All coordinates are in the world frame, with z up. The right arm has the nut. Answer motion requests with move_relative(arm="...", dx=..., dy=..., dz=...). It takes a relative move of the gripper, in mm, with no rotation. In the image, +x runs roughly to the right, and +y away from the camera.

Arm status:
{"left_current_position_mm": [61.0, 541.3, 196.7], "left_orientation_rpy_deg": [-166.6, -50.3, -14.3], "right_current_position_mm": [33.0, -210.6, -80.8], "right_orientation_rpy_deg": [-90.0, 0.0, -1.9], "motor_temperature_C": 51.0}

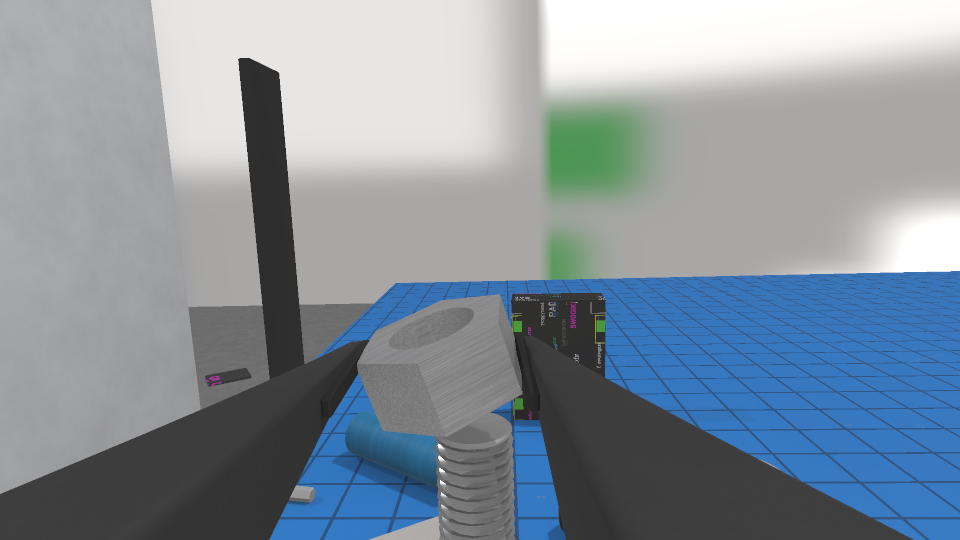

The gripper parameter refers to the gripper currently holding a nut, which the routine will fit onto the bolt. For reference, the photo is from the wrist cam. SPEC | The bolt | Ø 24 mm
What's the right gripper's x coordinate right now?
33.0
